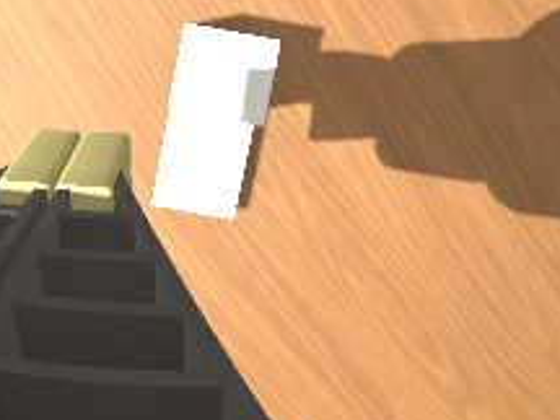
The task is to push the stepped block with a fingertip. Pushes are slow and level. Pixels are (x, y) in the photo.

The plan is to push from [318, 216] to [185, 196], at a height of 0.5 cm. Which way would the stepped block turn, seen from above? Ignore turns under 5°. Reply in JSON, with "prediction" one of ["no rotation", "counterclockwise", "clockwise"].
{"prediction": "clockwise"}
